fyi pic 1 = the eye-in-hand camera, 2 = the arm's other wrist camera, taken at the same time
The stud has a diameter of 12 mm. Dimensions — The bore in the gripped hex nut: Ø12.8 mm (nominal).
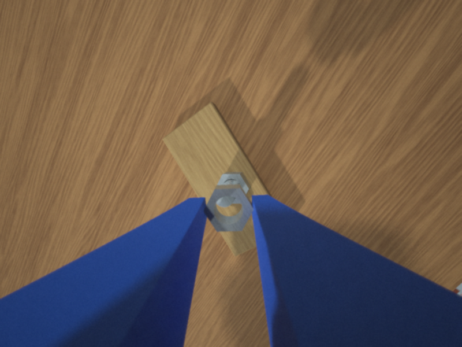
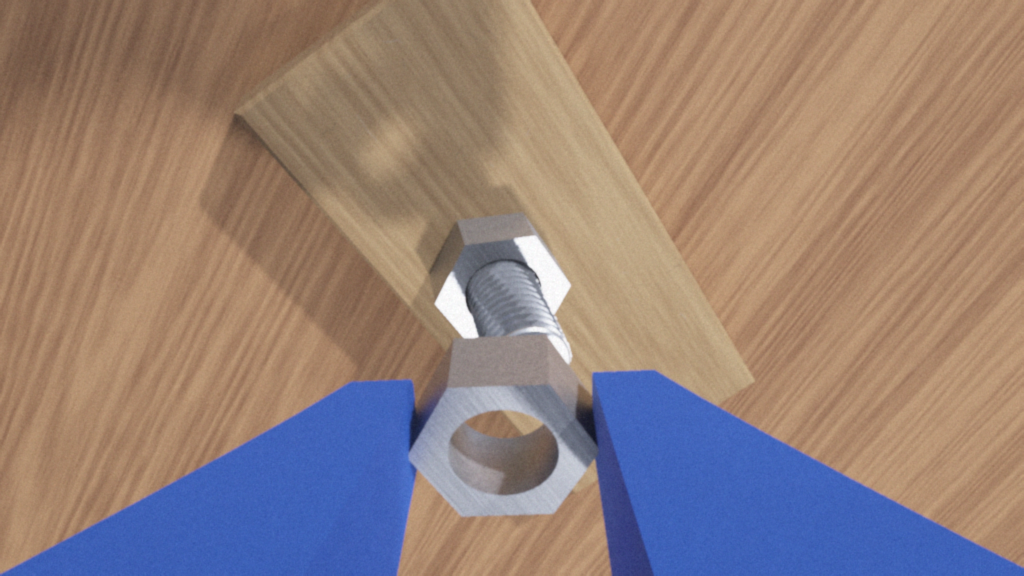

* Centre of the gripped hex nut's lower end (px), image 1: (229, 203)
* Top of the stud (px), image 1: (223, 197)
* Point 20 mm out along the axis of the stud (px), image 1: (211, 208)
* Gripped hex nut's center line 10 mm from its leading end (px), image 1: (228, 210)
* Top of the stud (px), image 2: (530, 364)
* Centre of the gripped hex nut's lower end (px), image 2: (504, 398)
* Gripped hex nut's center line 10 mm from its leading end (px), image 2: (503, 453)
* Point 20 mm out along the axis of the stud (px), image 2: (567, 462)
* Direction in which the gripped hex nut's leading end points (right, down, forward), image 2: [0.01, -0.49, 0.87]
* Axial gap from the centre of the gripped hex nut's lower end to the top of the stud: 8.2 mm
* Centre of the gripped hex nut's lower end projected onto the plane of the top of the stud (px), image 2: (493, 363)
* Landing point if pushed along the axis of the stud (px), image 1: (232, 199)
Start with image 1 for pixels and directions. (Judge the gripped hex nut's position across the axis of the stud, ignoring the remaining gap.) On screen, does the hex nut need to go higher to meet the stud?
Yes
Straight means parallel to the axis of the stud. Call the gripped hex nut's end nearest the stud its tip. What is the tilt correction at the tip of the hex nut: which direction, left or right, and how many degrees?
Right, 11°
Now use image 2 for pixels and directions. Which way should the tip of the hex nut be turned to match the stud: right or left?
Left
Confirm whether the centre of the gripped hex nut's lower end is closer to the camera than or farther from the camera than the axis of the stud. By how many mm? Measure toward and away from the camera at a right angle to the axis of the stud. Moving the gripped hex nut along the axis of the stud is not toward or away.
Closer, 2.2 mm
